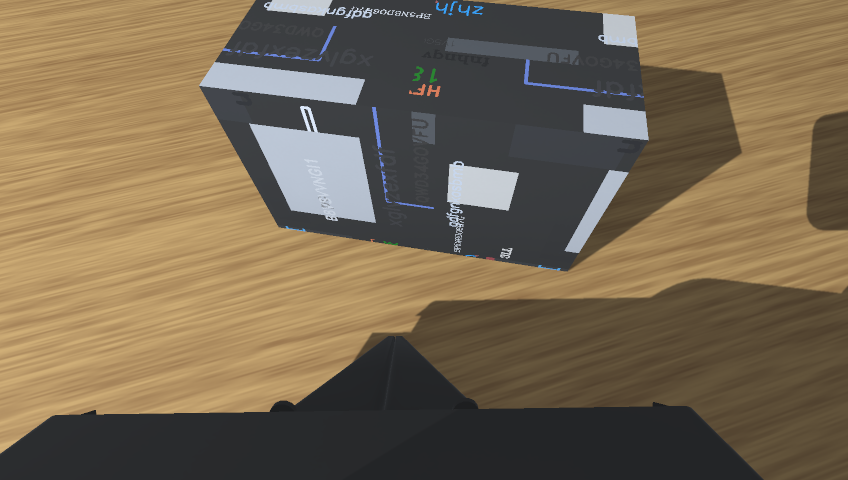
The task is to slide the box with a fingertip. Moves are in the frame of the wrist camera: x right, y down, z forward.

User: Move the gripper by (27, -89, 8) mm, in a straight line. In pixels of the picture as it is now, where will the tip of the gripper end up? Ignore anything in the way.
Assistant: (478, 71)

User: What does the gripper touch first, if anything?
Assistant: The box

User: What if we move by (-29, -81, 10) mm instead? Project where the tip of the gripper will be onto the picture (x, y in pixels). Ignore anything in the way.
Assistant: (311, 96)

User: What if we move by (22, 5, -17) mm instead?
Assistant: (472, 372)

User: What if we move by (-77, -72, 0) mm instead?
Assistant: (153, 115)

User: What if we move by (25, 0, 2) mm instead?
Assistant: (472, 340)
